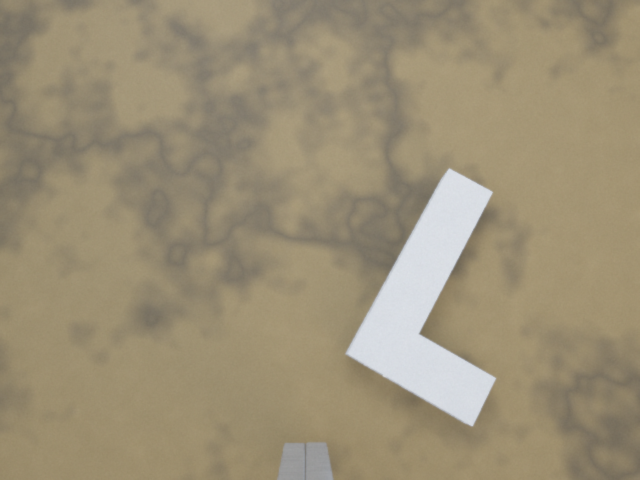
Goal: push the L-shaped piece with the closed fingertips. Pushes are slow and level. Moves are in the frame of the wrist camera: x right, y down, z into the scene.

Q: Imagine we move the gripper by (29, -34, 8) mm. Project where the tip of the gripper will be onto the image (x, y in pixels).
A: (393, 345)

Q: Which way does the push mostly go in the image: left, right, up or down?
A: up

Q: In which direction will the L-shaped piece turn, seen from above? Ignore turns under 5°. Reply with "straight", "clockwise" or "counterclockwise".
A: straight

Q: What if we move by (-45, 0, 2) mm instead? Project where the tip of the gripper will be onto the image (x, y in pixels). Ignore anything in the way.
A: (161, 456)

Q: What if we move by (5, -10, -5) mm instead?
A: (322, 434)

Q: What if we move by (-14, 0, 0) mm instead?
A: (260, 460)
